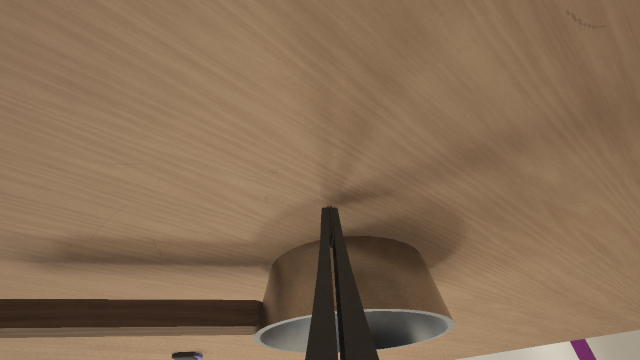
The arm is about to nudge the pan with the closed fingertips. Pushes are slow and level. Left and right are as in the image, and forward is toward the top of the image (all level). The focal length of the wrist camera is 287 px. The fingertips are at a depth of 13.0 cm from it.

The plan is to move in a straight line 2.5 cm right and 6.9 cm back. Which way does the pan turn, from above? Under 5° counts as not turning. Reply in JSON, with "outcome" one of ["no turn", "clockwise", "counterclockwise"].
{"outcome": "clockwise"}

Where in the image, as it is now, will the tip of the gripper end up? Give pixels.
[365, 269]
